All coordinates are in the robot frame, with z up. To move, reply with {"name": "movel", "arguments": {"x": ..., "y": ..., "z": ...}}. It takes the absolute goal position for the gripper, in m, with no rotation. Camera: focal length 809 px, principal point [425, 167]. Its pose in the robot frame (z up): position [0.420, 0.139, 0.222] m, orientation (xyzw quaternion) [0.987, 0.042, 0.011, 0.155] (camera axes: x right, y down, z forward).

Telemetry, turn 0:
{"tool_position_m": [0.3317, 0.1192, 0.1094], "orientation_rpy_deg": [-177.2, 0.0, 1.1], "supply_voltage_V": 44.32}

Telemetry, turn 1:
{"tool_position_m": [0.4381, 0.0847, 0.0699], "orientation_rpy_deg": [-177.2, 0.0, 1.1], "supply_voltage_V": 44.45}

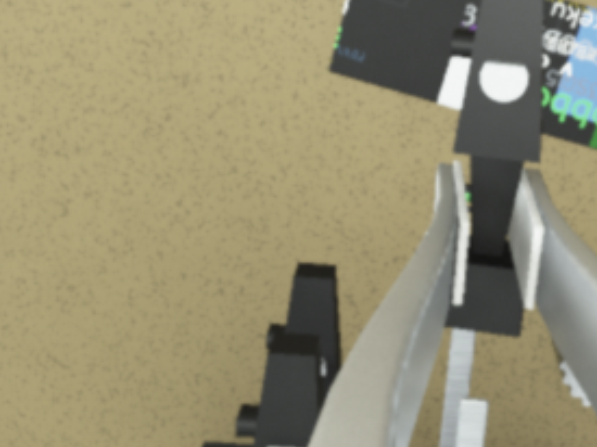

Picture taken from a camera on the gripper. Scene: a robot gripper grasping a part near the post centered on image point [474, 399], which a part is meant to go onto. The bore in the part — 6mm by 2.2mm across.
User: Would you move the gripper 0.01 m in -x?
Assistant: {"name": "movel", "arguments": {"x": 0.4281, "y": 0.0847, "z": 0.0699}}
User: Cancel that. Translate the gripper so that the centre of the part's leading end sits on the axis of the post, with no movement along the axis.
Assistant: {"name": "movel", "arguments": {"x": 0.4373, "y": 0.0847, "z": 0.0821}}
